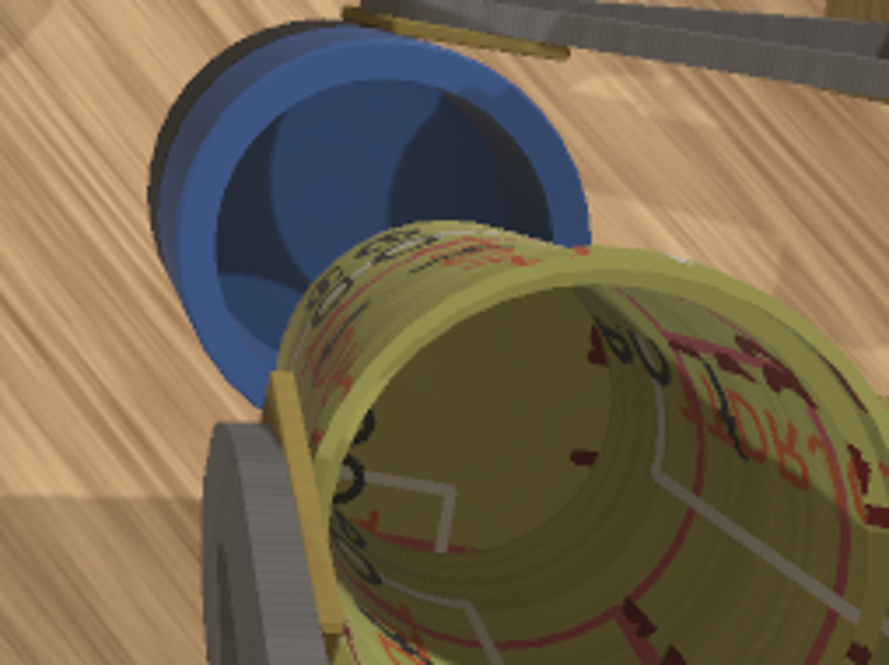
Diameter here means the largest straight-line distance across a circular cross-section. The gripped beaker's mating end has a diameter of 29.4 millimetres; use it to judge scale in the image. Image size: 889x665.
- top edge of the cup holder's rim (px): [384, 78]
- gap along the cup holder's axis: 15.3 mm
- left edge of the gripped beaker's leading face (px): [274, 389]
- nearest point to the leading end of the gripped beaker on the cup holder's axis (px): [433, 289]

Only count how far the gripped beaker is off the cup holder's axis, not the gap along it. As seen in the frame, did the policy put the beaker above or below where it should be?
Below
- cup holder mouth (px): [383, 246]
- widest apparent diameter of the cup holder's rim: 338 px
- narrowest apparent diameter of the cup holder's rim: 332 px
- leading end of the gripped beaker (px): [445, 390]
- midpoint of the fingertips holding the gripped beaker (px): [546, 469]
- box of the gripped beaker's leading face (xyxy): [274, 220, 617, 558]
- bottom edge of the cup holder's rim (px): [382, 413]
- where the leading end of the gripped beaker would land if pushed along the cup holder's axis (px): [394, 335]
